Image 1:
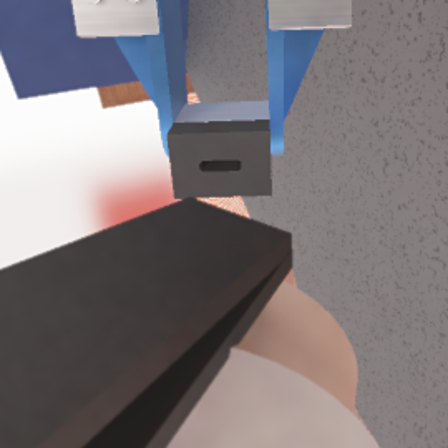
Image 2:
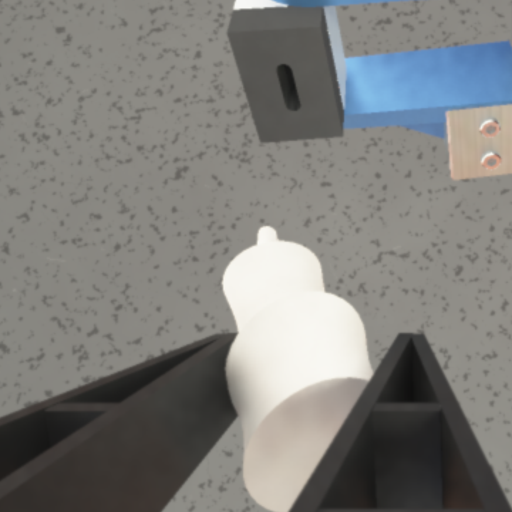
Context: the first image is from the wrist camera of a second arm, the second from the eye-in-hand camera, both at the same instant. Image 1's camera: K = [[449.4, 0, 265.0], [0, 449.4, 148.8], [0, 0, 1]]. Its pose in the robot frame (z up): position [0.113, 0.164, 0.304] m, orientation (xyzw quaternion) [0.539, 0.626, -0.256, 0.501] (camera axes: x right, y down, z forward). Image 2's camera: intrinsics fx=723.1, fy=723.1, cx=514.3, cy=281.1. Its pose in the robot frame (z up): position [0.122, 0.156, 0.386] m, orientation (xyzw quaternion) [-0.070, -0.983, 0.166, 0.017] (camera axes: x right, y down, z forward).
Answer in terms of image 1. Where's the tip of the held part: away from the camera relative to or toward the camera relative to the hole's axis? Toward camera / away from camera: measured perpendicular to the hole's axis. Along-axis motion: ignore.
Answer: Away
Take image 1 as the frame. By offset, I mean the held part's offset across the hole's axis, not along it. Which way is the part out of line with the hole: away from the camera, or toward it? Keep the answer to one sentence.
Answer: It is out of line away from the camera.
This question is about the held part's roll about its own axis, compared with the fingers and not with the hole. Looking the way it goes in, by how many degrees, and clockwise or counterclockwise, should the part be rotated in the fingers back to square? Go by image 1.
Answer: It should be rotated 18° counterclockwise back to square.
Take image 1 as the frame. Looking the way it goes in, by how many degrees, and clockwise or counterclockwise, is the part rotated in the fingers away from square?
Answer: It's rotated 18° clockwise away from square.
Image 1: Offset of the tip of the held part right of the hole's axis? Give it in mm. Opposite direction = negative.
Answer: 7
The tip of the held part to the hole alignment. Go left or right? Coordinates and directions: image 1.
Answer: Left
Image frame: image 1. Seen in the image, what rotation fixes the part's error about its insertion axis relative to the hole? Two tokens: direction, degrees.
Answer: anticlockwise 18
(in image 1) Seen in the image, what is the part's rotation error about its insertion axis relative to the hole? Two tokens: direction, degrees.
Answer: clockwise 18
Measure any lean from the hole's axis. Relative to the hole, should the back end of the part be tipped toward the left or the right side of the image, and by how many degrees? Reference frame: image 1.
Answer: Toward the right side, 4 degrees
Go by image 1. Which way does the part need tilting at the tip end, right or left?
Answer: Left
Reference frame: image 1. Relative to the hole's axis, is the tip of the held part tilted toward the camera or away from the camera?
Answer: Away
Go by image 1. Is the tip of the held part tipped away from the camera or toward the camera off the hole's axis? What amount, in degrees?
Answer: 16° away
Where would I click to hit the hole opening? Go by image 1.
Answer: (220, 165)
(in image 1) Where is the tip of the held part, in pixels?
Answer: (247, 267)
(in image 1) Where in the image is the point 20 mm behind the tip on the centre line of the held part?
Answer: (233, 335)
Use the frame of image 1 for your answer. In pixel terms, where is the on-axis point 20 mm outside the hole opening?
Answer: (210, 210)
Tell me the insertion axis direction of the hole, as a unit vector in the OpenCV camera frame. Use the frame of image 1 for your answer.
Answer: [-0.01, -0.35, 0.94]
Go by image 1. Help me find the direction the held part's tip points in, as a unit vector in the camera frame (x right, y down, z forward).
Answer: [0.03, -0.08, 1.00]
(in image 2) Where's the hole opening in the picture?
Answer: (288, 88)
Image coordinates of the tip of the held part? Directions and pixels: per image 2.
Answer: (264, 248)
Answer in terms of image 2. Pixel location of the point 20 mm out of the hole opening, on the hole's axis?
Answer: (278, 156)
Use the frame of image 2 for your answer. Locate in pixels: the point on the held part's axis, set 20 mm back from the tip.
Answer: (291, 341)
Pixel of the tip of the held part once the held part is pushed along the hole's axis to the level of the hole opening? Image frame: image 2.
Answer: (283, 121)
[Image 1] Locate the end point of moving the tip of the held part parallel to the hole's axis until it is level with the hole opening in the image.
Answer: (252, 174)
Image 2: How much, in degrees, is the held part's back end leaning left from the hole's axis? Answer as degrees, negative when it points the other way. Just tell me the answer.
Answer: -15
